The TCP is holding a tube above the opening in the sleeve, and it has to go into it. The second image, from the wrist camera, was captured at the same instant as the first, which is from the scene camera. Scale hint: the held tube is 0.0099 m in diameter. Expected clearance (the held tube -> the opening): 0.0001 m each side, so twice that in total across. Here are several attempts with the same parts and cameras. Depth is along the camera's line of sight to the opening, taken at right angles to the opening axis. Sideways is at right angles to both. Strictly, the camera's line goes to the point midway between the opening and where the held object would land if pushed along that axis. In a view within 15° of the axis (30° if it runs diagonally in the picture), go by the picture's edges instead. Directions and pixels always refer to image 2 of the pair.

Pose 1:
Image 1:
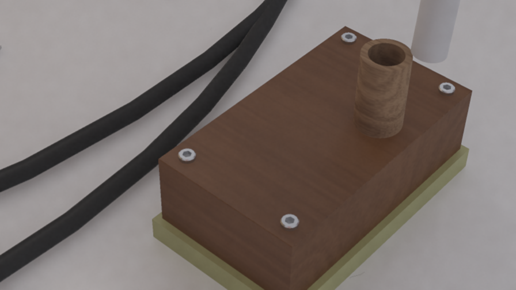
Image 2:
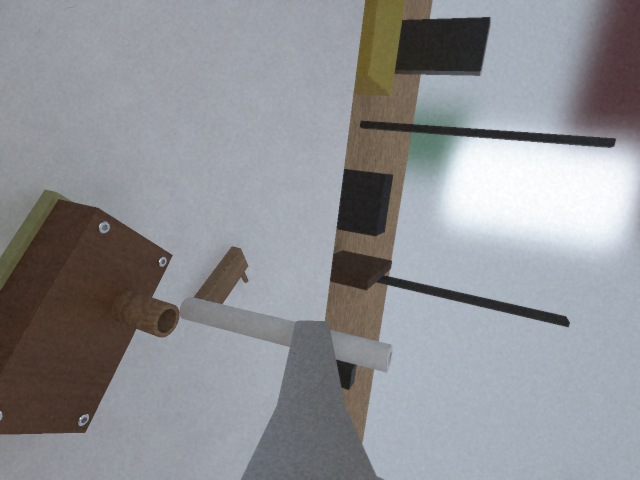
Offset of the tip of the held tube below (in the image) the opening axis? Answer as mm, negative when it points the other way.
-7.6
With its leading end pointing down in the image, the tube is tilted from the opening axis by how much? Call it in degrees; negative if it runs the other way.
3
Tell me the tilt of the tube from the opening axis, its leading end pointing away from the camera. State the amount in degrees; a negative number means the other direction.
-1
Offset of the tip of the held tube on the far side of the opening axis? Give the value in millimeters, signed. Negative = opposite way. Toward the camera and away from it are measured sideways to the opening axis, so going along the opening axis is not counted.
8.4
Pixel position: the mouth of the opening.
(167, 320)
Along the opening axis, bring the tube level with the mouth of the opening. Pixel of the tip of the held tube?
(186, 307)

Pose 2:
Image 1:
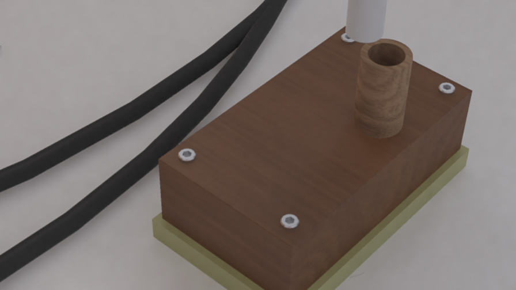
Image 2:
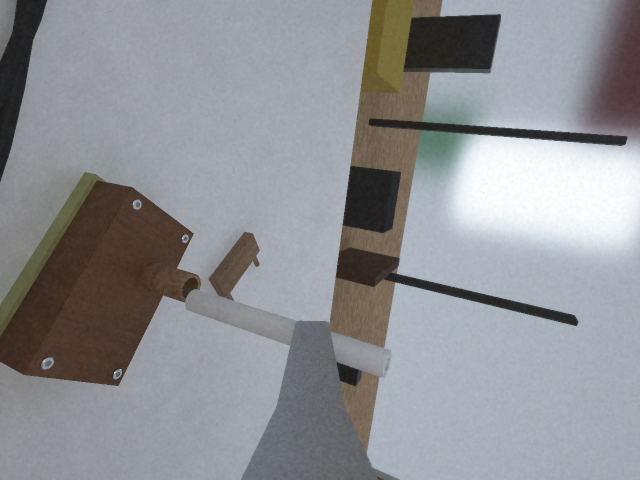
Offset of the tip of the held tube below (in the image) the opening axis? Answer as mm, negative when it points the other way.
4.6
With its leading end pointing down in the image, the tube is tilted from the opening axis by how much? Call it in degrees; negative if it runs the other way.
0
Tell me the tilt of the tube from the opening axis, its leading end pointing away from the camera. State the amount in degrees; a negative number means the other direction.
0
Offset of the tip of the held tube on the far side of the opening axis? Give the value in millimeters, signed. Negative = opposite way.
-5.0
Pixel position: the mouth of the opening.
(190, 288)
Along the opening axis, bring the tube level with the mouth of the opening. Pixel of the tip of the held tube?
(179, 295)

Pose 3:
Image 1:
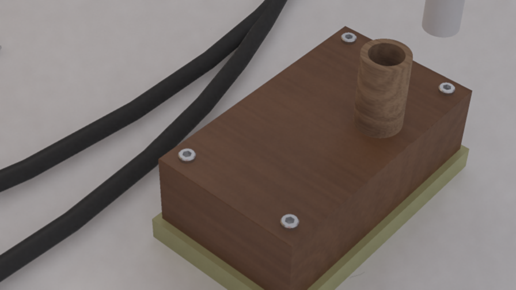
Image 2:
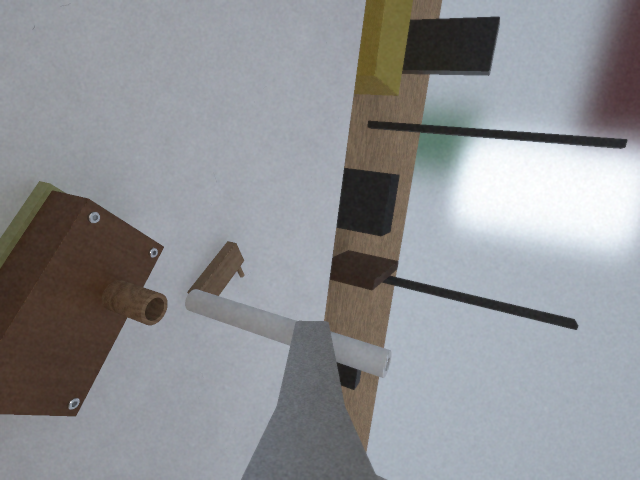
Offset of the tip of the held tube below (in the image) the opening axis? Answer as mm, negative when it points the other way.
-8.8
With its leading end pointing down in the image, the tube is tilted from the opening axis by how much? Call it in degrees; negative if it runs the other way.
0
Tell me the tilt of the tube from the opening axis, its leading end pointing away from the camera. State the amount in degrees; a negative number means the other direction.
0
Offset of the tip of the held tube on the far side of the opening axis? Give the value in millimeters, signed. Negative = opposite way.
9.9
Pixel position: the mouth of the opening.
(154, 309)
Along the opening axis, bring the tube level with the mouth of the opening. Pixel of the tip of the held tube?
(178, 295)

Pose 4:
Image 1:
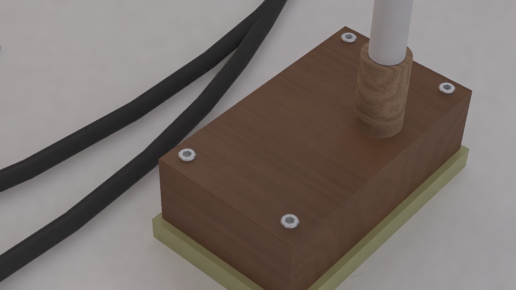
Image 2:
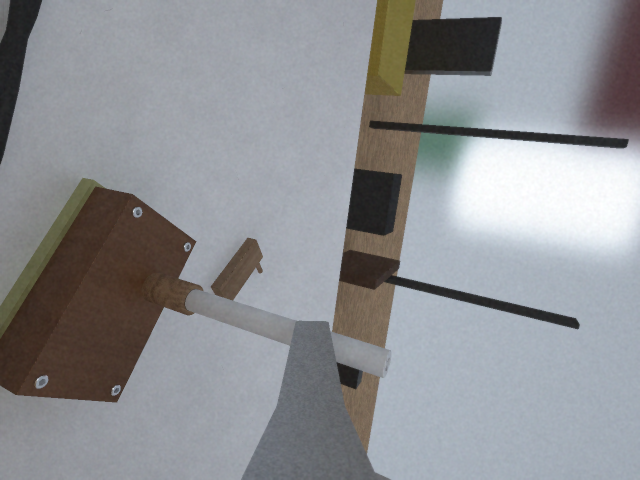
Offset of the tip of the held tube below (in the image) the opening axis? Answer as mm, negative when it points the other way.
0.0
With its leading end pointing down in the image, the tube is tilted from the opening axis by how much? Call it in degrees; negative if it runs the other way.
0
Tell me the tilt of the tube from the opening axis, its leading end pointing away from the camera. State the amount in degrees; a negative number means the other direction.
0
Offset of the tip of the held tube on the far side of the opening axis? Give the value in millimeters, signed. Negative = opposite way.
0.0
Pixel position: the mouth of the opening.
(193, 299)
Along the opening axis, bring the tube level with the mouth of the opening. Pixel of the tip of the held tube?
(193, 299)

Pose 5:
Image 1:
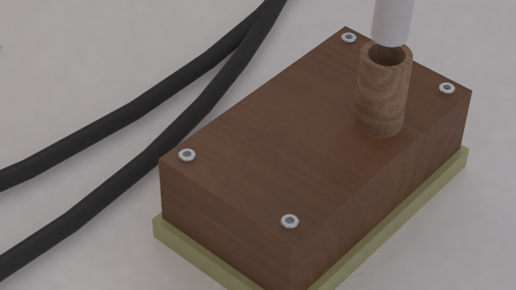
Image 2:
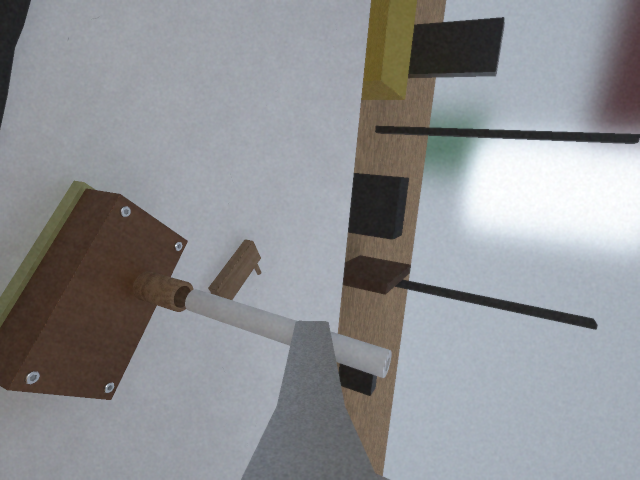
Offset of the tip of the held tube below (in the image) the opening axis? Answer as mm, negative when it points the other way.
0.0
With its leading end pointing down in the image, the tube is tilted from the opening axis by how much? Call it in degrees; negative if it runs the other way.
-1
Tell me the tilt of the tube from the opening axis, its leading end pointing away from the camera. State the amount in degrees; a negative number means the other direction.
-2
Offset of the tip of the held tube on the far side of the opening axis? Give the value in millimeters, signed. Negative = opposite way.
0.1
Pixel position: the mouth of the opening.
(182, 296)
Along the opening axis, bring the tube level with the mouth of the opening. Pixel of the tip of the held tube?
(182, 296)
